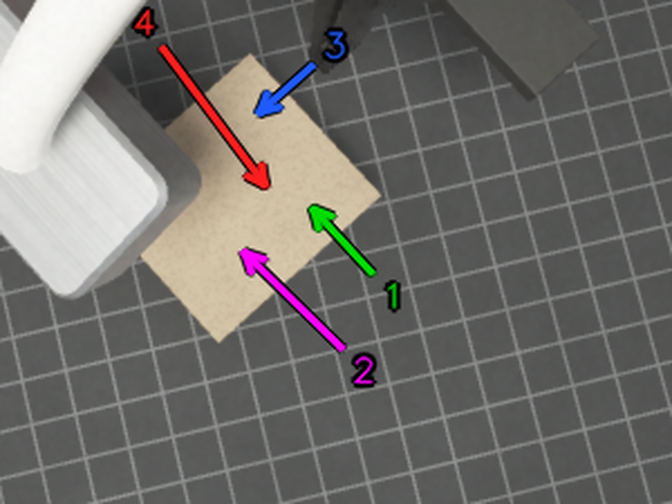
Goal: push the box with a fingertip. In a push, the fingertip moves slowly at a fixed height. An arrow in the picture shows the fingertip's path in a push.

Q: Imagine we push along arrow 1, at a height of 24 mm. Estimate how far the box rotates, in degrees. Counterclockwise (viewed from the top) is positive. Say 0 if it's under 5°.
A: 8
